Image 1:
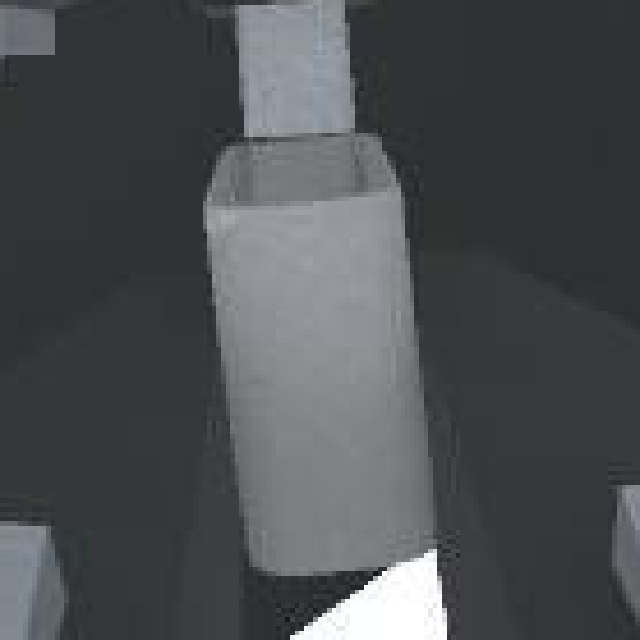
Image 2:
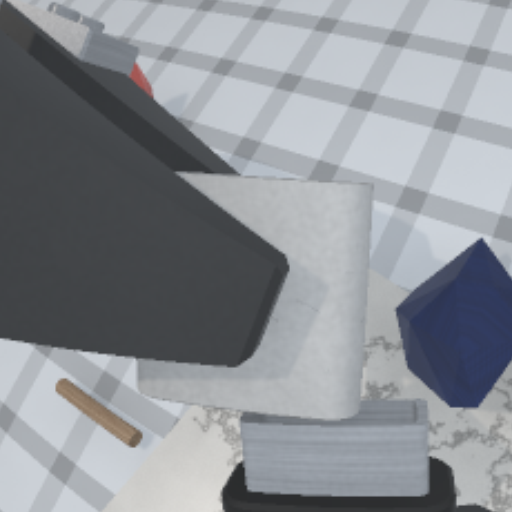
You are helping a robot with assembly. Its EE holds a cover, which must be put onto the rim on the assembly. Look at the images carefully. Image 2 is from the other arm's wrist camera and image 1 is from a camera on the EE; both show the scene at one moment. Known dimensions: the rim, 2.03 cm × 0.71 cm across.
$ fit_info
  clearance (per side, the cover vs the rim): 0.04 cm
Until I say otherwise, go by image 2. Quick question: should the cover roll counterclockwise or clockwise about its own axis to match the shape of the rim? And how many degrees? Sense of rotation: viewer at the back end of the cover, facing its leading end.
clockwise, 2 deg
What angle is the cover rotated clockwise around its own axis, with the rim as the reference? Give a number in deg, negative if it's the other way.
-2
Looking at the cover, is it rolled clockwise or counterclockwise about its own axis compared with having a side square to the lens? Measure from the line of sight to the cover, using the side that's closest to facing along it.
clockwise
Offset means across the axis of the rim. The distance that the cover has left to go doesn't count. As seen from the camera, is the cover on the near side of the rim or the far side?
far
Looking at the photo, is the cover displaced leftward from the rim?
Yes
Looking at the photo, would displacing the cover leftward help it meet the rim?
No
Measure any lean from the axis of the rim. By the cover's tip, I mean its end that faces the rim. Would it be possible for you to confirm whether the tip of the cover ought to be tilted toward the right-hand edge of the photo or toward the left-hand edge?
It ought to be tilted toward the right-hand edge.
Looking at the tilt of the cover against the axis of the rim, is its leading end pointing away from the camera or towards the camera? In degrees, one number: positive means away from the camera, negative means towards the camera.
0
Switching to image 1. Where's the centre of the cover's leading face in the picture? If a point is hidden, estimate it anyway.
[300, 165]
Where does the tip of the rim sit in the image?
[296, 126]
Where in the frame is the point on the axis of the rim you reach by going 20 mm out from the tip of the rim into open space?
[318, 384]
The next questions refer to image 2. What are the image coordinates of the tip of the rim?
[334, 412]
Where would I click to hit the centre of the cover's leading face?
[249, 393]
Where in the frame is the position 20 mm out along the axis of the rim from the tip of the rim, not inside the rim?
[326, 233]
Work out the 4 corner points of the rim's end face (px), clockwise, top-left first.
[253, 397], [427, 398], [429, 425], [236, 422]
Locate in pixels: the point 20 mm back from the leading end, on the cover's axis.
[255, 215]
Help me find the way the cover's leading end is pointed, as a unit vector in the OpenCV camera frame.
[-0.06, 1.00, -0.03]
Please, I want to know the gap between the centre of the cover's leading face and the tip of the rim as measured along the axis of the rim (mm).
2.1 mm
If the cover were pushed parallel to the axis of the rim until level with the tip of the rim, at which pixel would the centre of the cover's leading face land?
[251, 410]
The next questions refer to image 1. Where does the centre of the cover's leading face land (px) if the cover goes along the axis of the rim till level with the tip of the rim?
[297, 134]
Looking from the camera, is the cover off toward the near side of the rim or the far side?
Near side
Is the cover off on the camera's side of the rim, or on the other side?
the camera's side
